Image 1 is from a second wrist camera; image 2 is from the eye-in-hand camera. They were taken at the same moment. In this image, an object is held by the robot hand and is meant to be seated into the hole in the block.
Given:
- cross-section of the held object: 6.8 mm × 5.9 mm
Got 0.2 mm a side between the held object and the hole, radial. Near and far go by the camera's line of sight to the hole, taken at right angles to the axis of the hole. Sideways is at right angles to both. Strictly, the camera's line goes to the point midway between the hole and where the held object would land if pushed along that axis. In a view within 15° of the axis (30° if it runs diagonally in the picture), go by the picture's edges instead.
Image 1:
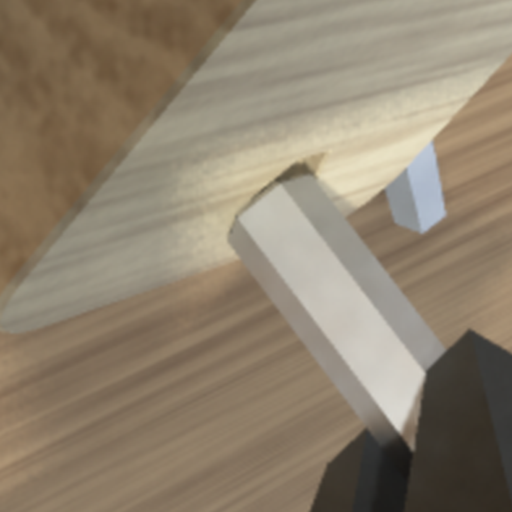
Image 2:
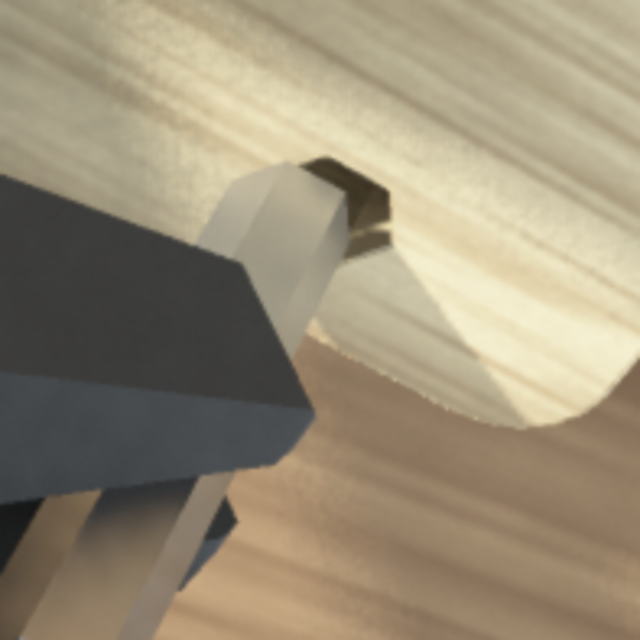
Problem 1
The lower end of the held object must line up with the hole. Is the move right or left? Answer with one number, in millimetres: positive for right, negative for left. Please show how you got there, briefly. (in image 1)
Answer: Tip at [265, 202], hole at [285, 187]
Gap along the axis ≈ 0.2 mm
Pushed straight in, it lands at [263, 200]
Its miss has a component of 25.2 px left
Scale that way ≈ 15.72 px/mm
Offset = 25.2 / 15.72 = 1.6 mm
Final answer: 1.6
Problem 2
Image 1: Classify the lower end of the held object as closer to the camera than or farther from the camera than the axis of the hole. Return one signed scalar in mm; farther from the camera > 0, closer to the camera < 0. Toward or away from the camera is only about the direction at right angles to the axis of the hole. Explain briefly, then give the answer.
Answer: Image 1: tip at [265, 202], hole at [285, 187]
Image 2: tip at [293, 207], hole at [330, 212]
Let g be the gap along the axis, d the offset away from image 1's camera, and s the offset to the right in image 1
s ≈ -1.6 mm
In image 1 it looks -0.1 mm out along the axis: 0.97 g + 0.26 d = -0.1
In image 2 it looks -1.8 mm across the axis (right is positive): 0.76 d + 0.65 s = -1.8
Solving: g = 0.2 mm, d = -1.0 mm
Final answer: -1.0
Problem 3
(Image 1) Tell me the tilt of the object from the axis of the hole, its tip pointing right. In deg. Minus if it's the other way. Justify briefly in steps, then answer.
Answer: Tip at [265, 202]
10 mm back along its center line: [359, 326]
If it were straight, that would be at [361, 324]
The difference has a component of 3.0 px left
At about 16.12 px/mm, that's 3.0 / 16.12 = 0.2 mm
Its back end leans asin(0.2 / 10) = 1° that way, so its tip points right
Final answer: 1
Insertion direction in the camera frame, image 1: [-0.62, -0.74, 0.25]
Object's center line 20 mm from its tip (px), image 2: [173, 429]
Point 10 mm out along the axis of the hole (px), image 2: [279, 313]
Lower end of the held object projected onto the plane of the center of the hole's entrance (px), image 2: [294, 205]
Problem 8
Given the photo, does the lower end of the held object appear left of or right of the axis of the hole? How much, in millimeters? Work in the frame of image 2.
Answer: 1.8 mm left
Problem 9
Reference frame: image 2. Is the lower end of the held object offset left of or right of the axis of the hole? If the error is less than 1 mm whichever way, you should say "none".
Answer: Left
